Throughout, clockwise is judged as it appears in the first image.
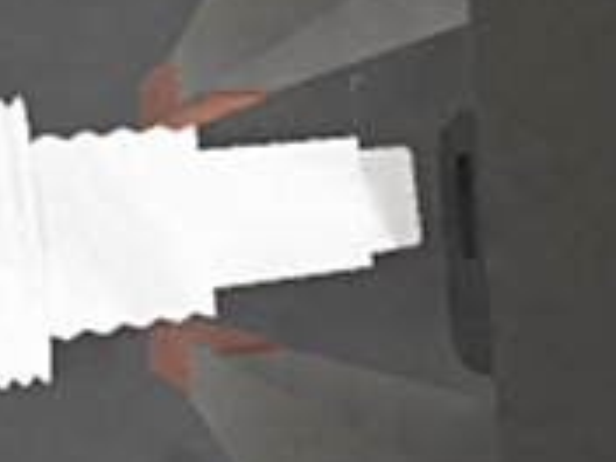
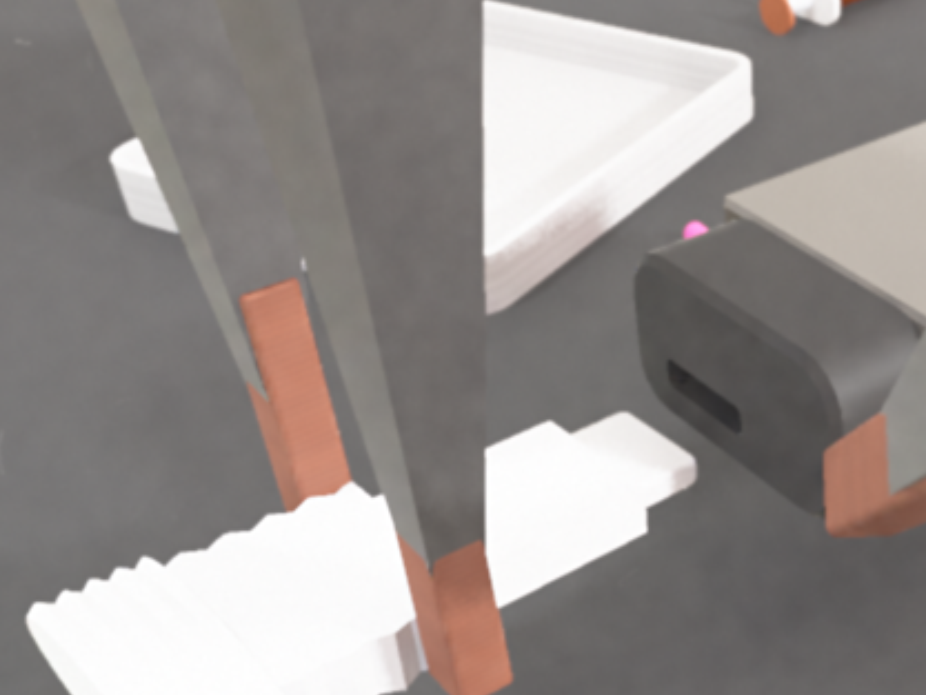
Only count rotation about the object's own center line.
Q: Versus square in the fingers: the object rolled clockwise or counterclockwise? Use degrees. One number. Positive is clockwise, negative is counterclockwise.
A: 0
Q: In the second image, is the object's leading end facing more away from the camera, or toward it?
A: away
